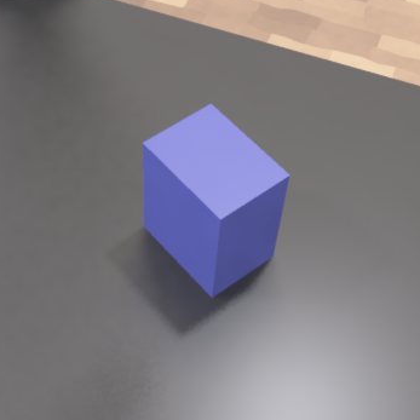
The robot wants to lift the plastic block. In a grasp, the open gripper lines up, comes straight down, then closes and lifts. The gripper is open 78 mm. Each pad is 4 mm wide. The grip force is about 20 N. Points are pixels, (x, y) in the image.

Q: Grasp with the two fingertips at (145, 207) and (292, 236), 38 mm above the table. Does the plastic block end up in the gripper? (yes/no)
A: no
